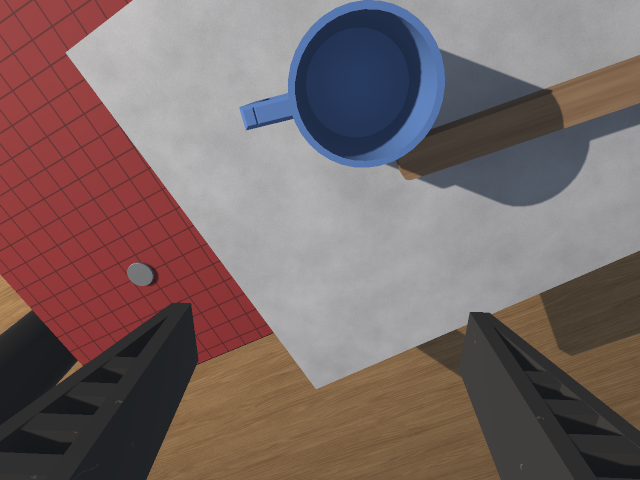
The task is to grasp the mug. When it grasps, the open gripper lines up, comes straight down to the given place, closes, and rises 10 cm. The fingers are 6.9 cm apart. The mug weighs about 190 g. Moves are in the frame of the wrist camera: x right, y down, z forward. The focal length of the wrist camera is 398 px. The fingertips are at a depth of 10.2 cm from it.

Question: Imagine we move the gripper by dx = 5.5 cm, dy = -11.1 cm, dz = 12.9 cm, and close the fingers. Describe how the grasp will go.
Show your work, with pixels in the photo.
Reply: Open fingertips: (359, 90) and (479, 92)
Their height above the table: 3.5 cm
Way in: clear.
The fingers overlap it by 4.7 cm from their tips.
Width at the pads: 0.5 cm
Once gripped, the pads press on it about 5° from head-on.
Weight: about 190 g
Center of mass: (349, 89), 4.1 cm horizontally from the middle of where it's gripped
The pads can hold that.
Answer: It's held firmly, and lifts cleanly.

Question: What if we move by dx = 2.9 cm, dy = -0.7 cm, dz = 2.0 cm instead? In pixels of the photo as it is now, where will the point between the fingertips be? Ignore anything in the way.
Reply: (421, 297)

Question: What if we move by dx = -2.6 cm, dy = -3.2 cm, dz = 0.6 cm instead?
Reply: (231, 212)

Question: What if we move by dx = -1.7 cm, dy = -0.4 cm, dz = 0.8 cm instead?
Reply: (266, 315)

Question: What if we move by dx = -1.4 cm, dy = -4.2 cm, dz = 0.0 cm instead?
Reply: (274, 173)
